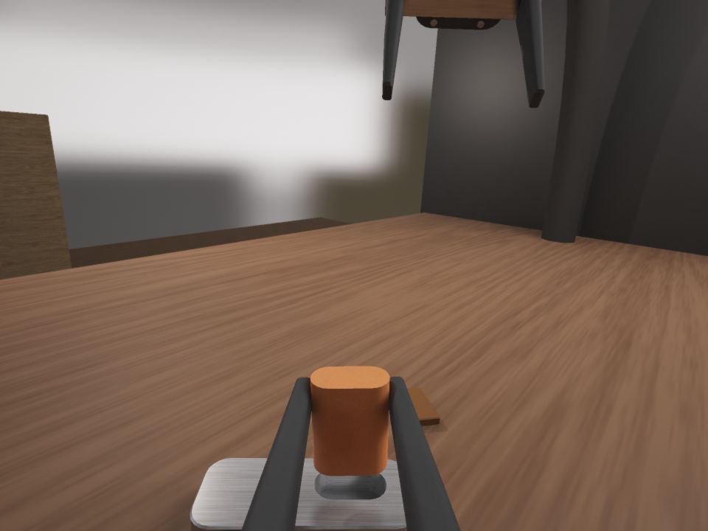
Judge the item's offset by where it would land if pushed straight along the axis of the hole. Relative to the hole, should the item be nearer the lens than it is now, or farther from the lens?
Farther
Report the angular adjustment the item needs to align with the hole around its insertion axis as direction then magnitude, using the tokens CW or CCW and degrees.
CCW 1.8
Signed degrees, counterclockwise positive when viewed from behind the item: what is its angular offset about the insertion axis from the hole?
-1.8
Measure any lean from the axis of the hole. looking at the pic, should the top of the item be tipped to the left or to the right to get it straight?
right
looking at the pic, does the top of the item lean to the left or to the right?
left
